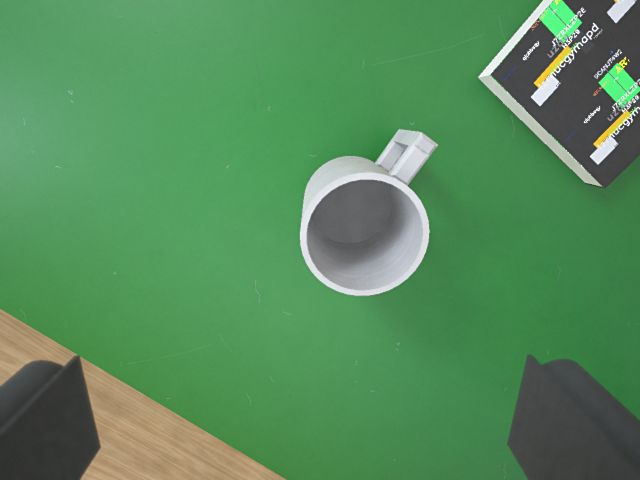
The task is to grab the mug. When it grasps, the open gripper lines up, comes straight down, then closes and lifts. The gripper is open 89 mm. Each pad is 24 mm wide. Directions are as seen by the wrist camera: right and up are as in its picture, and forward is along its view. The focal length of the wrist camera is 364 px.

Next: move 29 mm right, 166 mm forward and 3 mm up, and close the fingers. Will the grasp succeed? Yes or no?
No

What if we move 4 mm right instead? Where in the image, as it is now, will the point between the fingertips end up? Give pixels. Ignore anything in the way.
[323, 402]

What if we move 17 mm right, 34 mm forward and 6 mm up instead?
[368, 331]

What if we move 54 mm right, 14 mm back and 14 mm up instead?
[622, 358]

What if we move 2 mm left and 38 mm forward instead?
[303, 347]

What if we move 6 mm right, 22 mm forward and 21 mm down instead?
[331, 444]
